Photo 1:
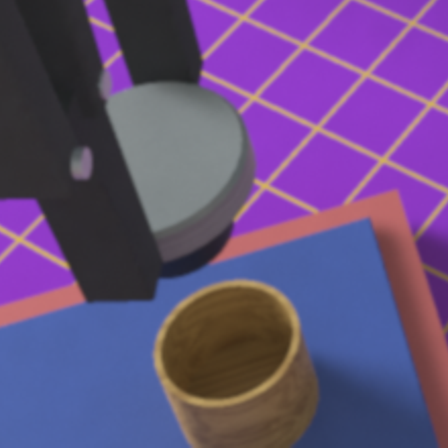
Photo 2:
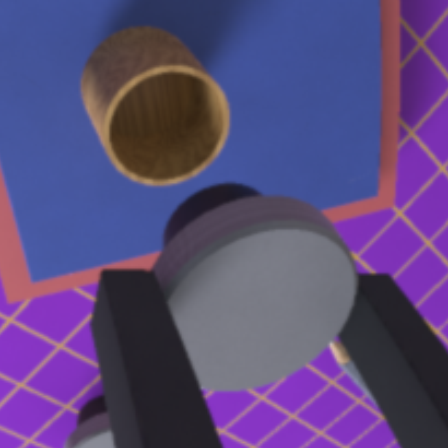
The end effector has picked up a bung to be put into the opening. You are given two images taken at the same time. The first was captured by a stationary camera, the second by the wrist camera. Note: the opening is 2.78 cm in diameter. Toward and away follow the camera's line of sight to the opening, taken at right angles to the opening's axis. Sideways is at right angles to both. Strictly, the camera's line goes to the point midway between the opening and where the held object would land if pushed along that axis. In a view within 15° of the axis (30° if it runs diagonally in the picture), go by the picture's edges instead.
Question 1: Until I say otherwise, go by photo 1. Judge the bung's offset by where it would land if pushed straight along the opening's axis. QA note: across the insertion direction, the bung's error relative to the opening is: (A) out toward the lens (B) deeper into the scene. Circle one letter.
B
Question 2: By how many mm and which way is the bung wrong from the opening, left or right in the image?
2 mm left
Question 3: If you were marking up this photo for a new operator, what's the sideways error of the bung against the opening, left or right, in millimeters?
Left, 2 mm
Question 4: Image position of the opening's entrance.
(227,341)
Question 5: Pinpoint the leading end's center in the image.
(176,230)
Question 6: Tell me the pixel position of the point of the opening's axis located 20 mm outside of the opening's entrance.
(207,288)
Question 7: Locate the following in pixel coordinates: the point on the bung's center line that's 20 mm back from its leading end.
(149,167)
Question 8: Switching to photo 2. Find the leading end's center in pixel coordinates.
(218,233)
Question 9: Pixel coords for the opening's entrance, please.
(167,127)
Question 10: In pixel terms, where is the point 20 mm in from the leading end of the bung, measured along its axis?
(253,303)
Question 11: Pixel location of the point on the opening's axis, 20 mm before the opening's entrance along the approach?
(194,171)
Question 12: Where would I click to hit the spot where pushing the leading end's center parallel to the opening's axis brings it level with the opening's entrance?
(162,135)
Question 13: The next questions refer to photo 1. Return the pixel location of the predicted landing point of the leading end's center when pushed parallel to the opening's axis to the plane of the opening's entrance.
(217,338)
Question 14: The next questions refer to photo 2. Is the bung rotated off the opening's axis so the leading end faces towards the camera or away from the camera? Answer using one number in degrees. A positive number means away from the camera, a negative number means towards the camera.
-1
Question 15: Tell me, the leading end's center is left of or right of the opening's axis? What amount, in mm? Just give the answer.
left, 2 mm
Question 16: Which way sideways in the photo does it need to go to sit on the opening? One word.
right
